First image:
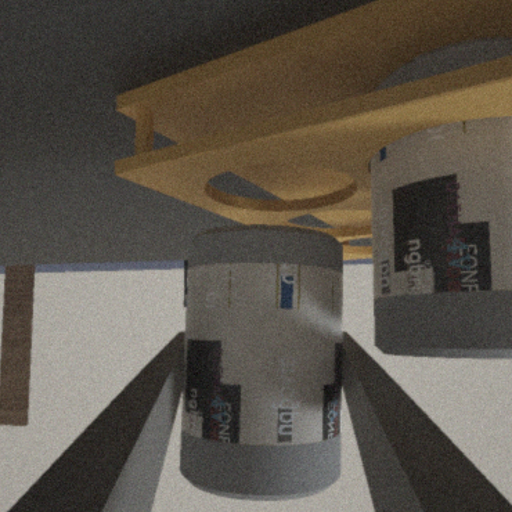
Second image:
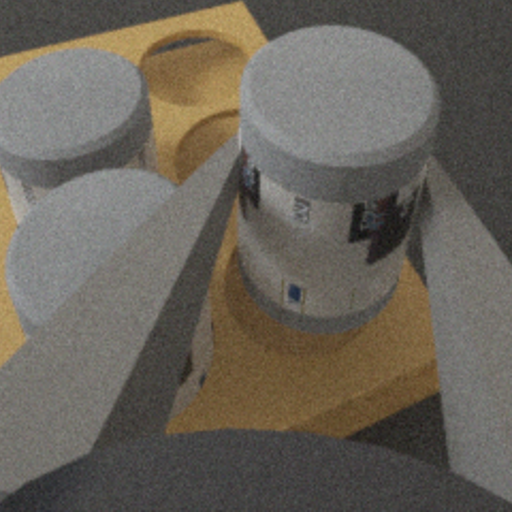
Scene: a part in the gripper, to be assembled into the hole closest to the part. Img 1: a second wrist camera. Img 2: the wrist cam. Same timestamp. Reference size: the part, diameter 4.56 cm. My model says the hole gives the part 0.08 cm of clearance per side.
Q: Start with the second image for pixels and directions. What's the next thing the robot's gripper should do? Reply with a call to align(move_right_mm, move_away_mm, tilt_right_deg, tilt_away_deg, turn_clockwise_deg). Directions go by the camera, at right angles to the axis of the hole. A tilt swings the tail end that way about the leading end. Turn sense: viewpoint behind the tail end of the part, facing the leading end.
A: align(-4.4, 3.8, -2, 0, 0)
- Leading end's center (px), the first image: (266, 240)
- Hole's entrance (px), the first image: (280, 191)
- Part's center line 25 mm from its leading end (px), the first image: (263, 324)
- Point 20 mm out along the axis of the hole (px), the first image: (280, 255)
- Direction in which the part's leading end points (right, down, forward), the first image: [0.03, -1.00, 0.09]
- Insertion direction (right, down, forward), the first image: [0.00, -1.00, 0.09]
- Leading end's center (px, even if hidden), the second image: (318, 259)
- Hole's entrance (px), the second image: (302, 279)
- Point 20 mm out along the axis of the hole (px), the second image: (304, 238)
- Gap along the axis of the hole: 16.2 mm
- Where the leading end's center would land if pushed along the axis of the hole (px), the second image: (315, 292)
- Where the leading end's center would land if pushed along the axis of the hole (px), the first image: (266, 187)
